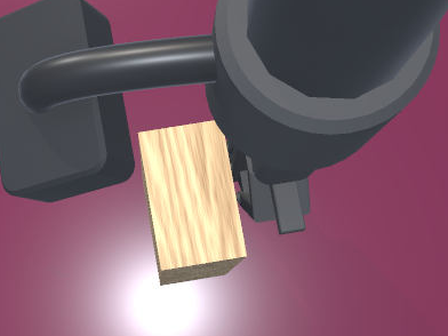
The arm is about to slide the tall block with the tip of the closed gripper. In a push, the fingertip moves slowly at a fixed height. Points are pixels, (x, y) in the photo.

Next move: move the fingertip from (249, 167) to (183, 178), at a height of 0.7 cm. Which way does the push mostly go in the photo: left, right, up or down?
left

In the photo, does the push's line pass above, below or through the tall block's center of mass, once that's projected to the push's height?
Above it

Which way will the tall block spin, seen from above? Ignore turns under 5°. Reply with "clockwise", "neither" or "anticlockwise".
anticlockwise
